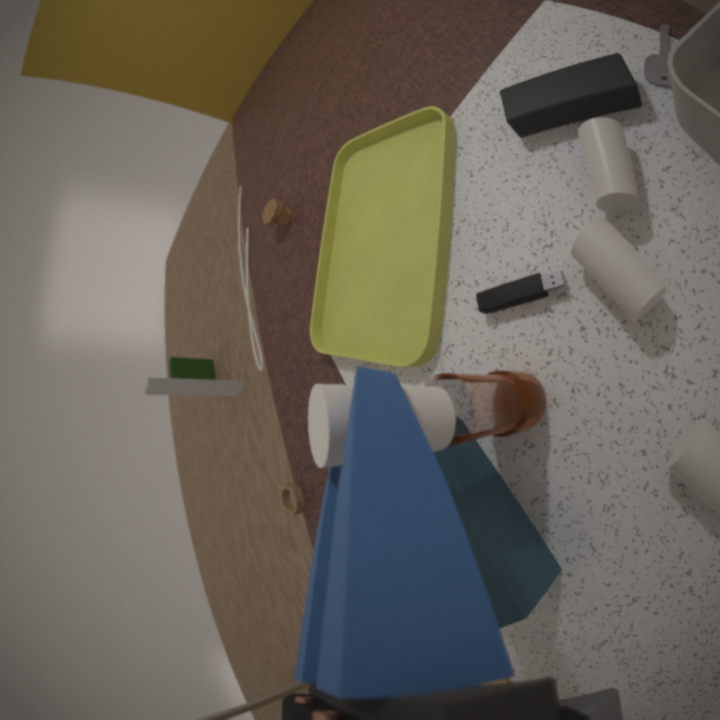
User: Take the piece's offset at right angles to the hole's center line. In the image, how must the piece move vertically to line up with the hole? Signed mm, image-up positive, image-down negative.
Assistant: +2.9 mm
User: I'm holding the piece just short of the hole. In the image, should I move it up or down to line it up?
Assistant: up
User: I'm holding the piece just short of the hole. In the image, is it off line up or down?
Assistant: down
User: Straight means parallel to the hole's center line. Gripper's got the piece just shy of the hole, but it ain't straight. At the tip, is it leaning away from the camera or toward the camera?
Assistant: Toward
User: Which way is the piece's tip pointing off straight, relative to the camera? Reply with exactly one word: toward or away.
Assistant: toward
